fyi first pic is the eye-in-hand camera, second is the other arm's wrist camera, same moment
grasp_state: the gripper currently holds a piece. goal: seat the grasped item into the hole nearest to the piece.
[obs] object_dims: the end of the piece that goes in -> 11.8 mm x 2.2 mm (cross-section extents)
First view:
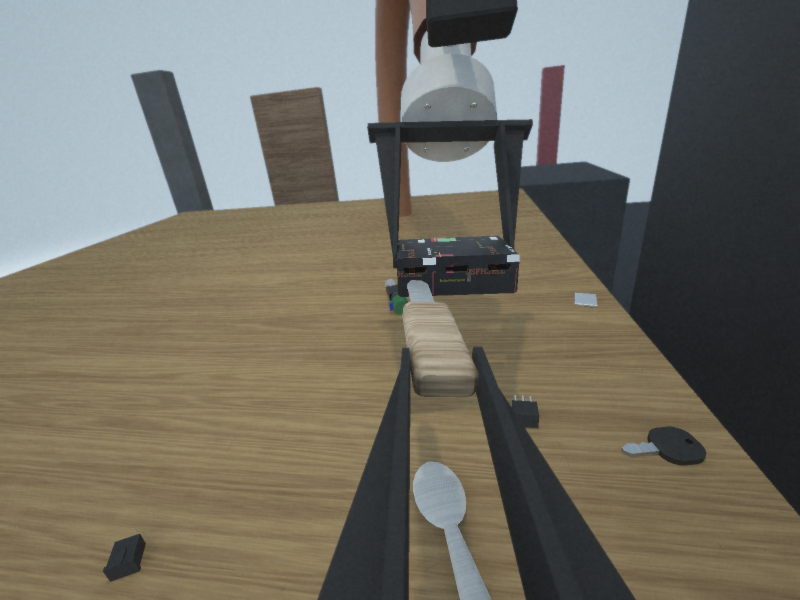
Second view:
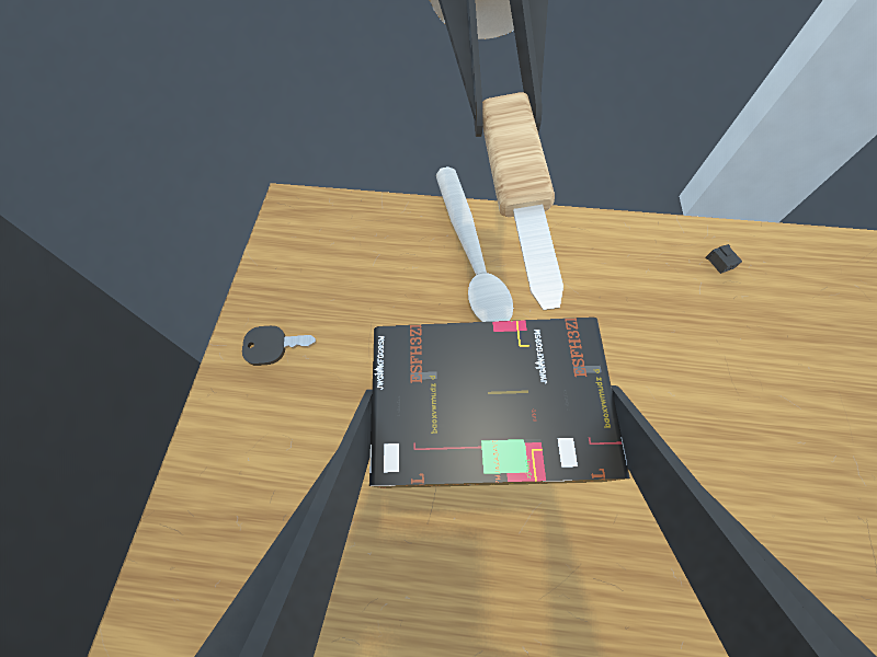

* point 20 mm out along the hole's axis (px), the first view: (416, 281)
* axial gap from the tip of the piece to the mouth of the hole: 9.1 mm

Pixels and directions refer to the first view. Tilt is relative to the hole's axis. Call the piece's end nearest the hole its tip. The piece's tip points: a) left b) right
a

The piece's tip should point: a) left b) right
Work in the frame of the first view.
b

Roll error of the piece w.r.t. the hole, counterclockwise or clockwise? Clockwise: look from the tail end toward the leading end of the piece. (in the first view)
clockwise

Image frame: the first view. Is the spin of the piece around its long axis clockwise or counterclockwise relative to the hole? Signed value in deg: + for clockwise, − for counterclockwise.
+5
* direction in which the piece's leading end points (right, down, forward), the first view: [-0.04, -0.36, 0.93]
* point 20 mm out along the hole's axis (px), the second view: (550, 277)
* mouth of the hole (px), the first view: (415, 270)
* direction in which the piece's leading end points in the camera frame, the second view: [0.09, 0.91, -0.40]

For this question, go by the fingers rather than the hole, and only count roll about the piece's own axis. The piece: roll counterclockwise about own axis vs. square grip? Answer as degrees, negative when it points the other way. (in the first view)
-5
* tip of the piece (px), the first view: (416, 281)
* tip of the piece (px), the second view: (551, 308)
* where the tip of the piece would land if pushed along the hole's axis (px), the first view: (415, 276)
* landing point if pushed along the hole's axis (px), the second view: (555, 332)

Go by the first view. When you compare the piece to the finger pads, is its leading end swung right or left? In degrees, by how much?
5 degrees left
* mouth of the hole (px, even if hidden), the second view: (558, 327)
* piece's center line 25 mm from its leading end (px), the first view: (420, 296)
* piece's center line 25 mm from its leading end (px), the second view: (537, 251)

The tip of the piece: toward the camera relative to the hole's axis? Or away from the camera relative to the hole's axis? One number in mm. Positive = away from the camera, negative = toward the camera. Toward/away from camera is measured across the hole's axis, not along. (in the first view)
+3.7

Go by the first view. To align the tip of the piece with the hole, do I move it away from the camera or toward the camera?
toward
